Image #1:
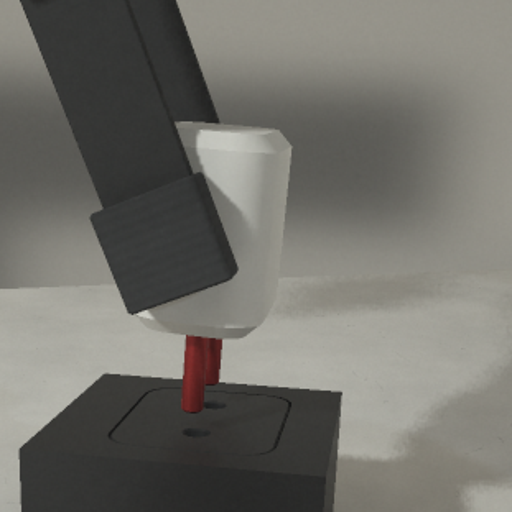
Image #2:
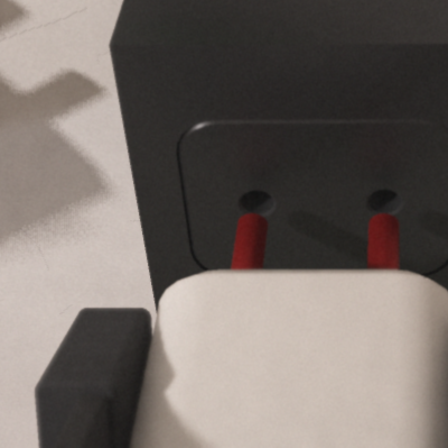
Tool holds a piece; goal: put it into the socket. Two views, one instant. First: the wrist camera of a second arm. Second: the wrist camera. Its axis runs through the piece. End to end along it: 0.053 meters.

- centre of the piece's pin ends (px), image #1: [200, 396]
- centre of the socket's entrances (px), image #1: [205, 418]
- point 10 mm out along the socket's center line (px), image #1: [206, 371]
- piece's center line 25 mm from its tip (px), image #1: [209, 275]
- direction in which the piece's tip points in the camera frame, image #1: [-0.08, 0.94, 0.34]
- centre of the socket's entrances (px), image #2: [320, 203]
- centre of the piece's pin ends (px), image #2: [318, 221]
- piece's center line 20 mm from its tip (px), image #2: [309, 337]
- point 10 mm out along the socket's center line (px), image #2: [318, 253]
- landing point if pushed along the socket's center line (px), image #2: [320, 198]
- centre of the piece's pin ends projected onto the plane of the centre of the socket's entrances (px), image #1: [200, 417]

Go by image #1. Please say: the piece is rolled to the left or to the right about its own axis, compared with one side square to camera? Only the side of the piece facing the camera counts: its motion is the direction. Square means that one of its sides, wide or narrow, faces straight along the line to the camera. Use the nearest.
left

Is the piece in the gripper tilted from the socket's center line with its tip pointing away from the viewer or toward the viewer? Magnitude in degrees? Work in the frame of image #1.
away, 1.5°

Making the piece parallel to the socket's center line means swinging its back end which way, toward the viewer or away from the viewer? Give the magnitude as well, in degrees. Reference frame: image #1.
away, 1.5°

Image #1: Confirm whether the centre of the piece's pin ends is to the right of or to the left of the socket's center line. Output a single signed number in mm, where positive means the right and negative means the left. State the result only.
-1.1

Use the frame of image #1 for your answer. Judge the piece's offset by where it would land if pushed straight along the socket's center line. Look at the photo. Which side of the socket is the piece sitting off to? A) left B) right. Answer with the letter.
A
